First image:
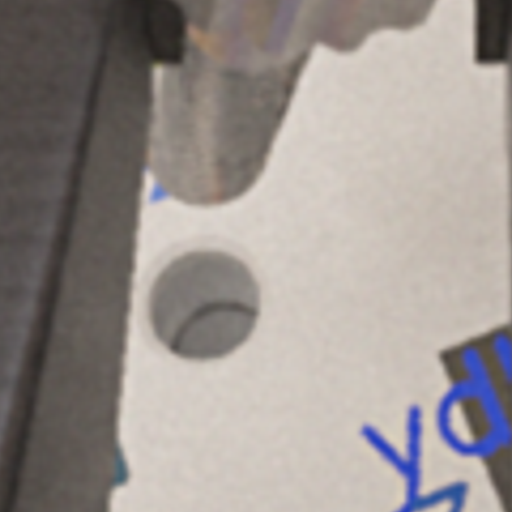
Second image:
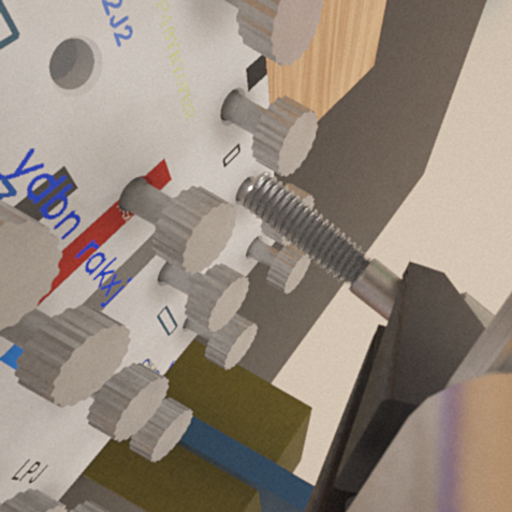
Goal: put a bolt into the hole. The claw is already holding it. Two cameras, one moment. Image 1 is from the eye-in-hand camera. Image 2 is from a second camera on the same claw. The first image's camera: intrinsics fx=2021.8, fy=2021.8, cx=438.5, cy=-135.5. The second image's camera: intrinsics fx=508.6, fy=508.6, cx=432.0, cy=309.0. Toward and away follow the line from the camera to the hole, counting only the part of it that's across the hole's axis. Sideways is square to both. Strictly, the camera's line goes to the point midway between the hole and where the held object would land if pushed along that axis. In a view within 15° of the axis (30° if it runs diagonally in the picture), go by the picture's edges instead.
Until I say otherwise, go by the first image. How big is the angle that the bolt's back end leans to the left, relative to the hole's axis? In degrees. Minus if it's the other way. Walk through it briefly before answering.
Tip at (205,149)
20 mm back along its center line: (234,57)
If it were straight, that would be at (176,56)
The difference has a component of 54.5 px to the right
At about 14.47 px/mm, that's 54.5 / 14.47 = 3.8 mm
Its back end leans asin(3.8 / 20) = 11° that way, so its tip points to the left
=> -11
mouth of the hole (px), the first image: (202,301)
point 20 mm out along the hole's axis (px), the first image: (179,243)
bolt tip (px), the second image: (254,188)
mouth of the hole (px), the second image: (77,67)
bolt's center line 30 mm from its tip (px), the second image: (361,273)
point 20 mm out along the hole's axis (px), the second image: (157,113)
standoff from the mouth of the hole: 44.6 mm
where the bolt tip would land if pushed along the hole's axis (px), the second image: (79,88)
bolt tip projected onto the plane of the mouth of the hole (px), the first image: (252,297)
